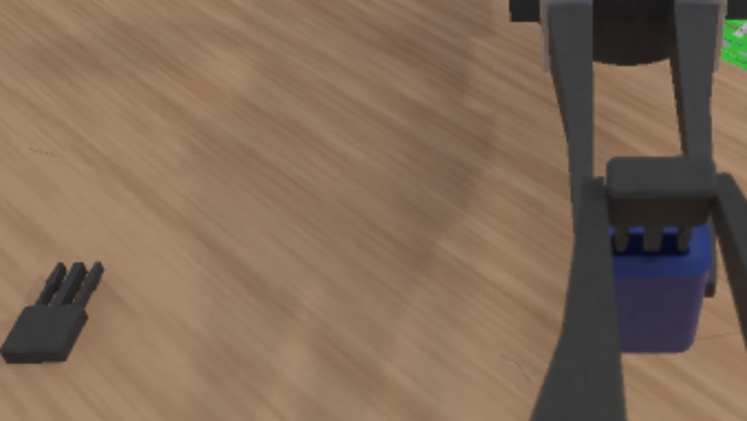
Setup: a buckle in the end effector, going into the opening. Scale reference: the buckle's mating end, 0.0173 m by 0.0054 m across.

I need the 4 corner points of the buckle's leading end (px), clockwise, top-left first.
[616, 228], [684, 226], [686, 250], [616, 251]

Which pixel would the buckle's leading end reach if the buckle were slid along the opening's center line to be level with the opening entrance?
[650, 244]

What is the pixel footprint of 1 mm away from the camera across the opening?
4.1

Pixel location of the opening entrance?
[649, 244]

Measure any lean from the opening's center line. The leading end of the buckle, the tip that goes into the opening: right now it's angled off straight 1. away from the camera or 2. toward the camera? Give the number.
1

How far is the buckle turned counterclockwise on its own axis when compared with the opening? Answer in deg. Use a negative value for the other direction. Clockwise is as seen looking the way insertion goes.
0

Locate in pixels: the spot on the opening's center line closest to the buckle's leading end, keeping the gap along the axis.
[650, 239]

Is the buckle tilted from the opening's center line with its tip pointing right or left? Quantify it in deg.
left, 1°

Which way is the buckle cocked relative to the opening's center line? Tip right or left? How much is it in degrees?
left, 1°

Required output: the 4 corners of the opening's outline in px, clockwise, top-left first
[610, 232], [688, 231], [689, 256], [611, 257]

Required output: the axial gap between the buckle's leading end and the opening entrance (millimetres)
2.5 mm

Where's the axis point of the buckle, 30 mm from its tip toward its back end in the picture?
[659, 190]

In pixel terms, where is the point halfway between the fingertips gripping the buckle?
[656, 187]
